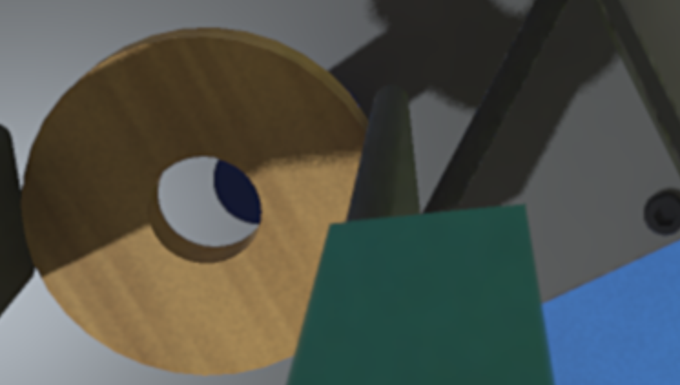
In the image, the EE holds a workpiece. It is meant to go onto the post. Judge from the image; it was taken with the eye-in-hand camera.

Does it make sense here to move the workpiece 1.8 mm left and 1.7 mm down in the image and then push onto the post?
No. That move goes the wrong way. Tilt the workpiece's rear end 7 degrees left and 4 degrees up in the image, pivoting on its leading end. Move the workpiece 1.8 mm right and 1.7 mm down in the image. Then guide it straight on.

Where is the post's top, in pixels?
(256, 181)

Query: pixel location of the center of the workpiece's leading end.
(213, 195)

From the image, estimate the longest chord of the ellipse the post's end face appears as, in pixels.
90 px

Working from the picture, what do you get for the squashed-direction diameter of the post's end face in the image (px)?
85 px

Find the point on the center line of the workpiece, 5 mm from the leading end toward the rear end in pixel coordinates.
(205, 209)

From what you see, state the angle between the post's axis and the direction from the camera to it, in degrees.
22 degrees

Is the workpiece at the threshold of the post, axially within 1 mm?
no

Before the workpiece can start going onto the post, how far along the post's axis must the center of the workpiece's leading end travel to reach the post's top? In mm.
12.0 mm

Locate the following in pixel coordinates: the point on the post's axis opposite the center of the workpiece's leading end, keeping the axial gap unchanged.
(229, 208)

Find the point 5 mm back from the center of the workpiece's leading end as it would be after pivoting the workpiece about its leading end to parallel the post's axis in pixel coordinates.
(200, 207)

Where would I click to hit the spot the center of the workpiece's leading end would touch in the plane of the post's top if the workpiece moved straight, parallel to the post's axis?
(242, 169)
